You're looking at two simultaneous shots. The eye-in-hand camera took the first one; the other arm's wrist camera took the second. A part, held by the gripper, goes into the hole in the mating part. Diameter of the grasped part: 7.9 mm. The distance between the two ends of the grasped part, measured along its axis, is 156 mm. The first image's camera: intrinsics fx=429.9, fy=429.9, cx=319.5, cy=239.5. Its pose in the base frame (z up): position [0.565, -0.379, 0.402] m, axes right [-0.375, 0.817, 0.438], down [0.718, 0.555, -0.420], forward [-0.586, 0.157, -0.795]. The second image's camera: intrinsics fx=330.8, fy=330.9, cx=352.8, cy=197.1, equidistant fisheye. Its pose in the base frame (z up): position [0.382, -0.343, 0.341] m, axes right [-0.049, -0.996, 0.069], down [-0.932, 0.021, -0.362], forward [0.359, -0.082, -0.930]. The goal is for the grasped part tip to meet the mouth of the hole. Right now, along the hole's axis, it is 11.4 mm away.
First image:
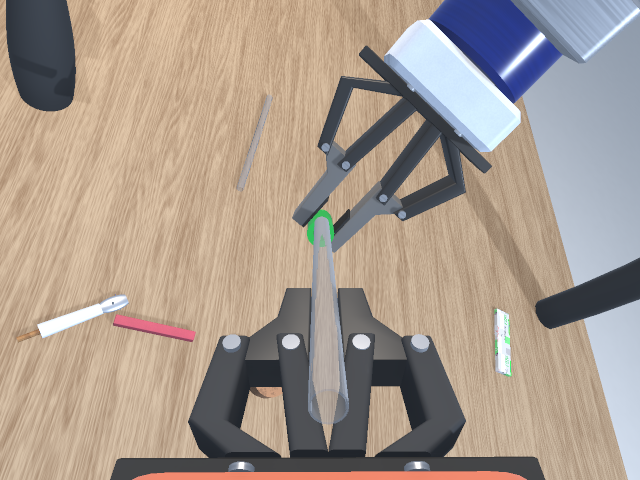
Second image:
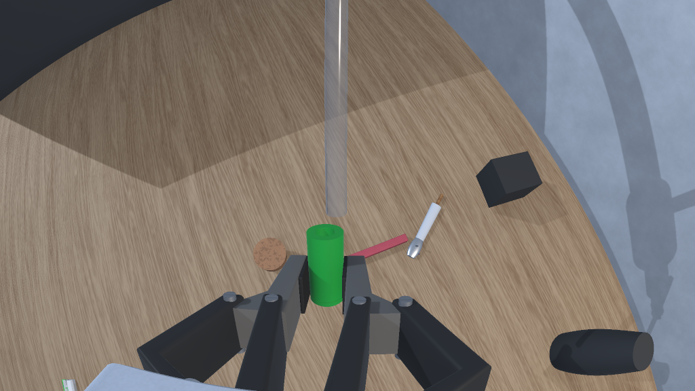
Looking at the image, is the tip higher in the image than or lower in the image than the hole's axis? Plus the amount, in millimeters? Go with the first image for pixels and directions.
8.6 mm higher

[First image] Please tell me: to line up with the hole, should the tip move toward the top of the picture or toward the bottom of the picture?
Down

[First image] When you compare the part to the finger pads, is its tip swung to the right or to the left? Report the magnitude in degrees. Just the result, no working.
0°
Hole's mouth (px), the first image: (320, 234)
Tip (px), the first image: (321, 223)
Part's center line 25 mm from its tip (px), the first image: (322, 235)
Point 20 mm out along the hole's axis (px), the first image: (320, 243)
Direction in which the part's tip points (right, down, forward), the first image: [0.00, -0.26, 0.97]
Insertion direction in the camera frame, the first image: [-0.01, -0.26, 0.97]
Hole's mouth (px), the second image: (324, 231)
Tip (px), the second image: (336, 213)
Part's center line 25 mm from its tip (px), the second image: (335, 148)
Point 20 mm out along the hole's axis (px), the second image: (323, 186)
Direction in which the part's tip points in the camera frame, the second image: [-0.01, 0.94, 0.34]
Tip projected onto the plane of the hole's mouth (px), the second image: (336, 239)
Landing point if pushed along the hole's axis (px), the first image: (321, 219)

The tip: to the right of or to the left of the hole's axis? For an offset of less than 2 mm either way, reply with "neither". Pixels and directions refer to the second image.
Right

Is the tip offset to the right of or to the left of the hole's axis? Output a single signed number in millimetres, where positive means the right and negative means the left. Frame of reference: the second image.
4.7
